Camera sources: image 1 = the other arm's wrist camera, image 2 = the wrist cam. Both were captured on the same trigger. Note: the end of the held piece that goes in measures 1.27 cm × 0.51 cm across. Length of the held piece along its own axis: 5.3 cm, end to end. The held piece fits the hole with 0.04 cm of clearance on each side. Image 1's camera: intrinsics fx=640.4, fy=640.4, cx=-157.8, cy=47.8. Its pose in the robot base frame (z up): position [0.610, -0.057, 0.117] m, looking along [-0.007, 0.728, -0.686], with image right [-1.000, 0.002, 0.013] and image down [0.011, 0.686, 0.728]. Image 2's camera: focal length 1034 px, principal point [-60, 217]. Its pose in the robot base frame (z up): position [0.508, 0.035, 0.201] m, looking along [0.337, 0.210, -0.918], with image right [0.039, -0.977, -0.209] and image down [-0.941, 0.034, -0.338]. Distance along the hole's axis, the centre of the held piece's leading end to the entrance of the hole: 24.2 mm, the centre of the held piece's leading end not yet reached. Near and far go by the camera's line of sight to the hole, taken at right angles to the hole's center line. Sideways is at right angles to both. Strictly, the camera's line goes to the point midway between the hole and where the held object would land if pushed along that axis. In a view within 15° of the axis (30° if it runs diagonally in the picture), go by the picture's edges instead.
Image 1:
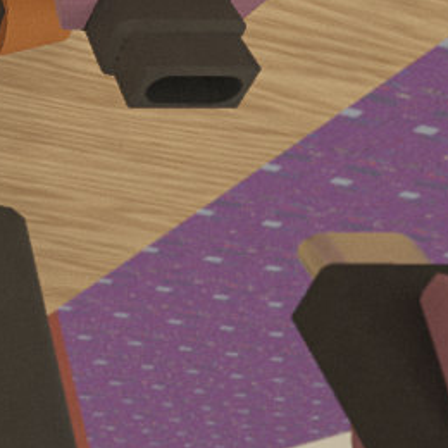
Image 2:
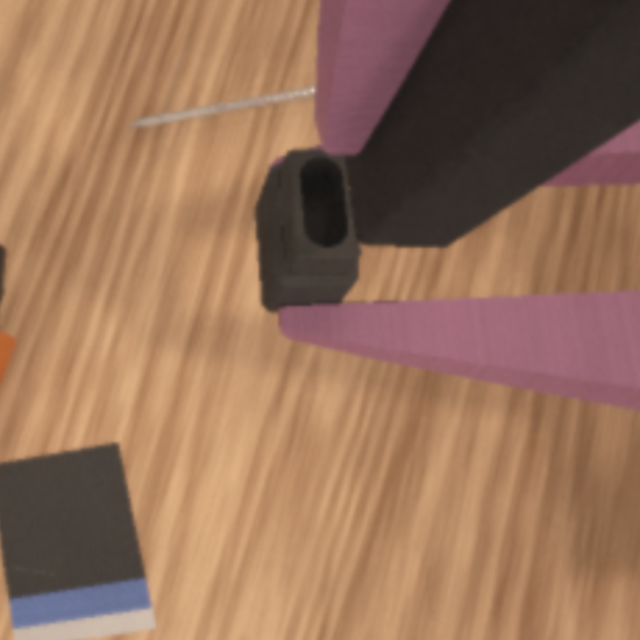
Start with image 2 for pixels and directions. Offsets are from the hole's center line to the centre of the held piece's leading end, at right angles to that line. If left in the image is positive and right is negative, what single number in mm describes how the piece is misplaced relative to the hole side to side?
-4.3 mm
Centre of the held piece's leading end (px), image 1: [352, 246]
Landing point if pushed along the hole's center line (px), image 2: [328, 261]
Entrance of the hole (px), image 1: [193, 90]
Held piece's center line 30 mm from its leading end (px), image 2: [509, 55]
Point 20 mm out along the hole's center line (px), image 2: [356, 139]
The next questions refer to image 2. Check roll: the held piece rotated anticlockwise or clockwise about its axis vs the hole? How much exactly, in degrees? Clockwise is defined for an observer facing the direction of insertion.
Anticlockwise, 1°
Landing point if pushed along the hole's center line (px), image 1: [254, 91]
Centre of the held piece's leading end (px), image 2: [370, 193]
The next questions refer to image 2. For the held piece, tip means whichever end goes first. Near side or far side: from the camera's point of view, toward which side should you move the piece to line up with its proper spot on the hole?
Far side
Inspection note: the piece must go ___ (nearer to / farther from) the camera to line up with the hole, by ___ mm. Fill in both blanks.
Farther from, 7.5 mm
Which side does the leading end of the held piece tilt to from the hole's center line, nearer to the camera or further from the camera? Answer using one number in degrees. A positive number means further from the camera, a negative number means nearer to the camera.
-6
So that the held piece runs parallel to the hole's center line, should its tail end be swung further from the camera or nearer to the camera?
Nearer
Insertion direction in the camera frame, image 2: [0.15, 0.36, 0.92]
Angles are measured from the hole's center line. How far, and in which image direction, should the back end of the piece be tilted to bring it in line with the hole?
7° to the left
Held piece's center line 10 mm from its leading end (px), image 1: [415, 327]
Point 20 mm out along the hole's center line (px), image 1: [259, 213]
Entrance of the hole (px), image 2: [323, 201]
